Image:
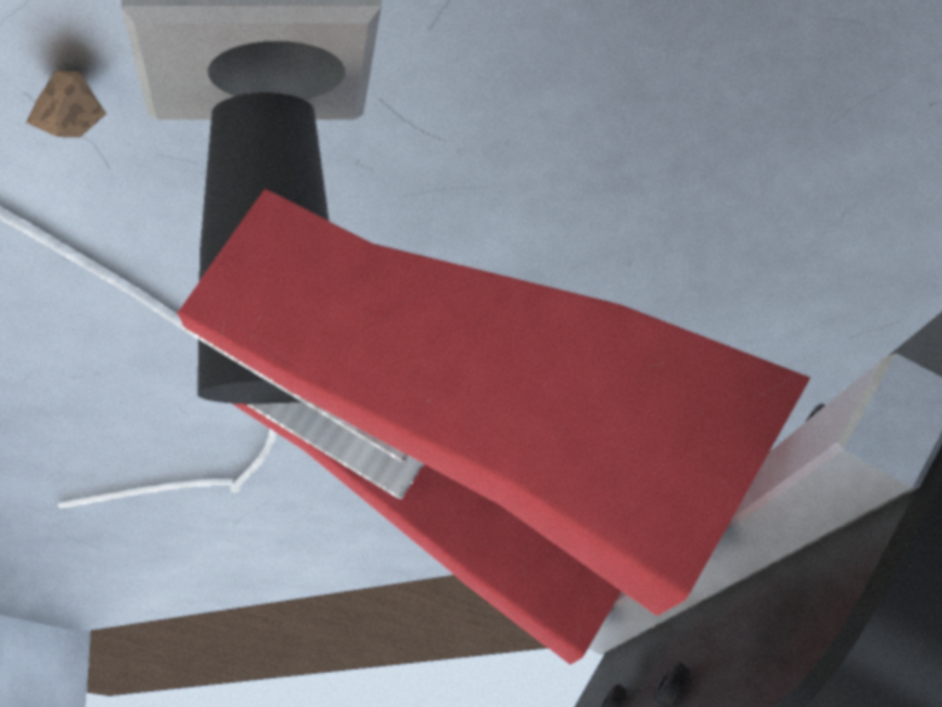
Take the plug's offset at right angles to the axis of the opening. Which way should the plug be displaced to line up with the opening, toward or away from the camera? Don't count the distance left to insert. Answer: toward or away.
toward
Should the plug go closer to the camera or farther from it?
Closer
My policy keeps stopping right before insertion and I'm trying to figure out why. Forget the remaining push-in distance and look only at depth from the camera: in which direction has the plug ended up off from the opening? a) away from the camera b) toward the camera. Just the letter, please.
a
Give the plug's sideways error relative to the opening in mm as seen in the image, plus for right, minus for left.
-1.8 mm
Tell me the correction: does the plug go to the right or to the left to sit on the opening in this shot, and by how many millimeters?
To the right, 1.8 millimeters
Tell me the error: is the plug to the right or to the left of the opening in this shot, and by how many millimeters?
To the left, 1.8 millimeters
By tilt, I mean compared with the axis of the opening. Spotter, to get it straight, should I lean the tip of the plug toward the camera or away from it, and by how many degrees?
Away from the camera, 2°
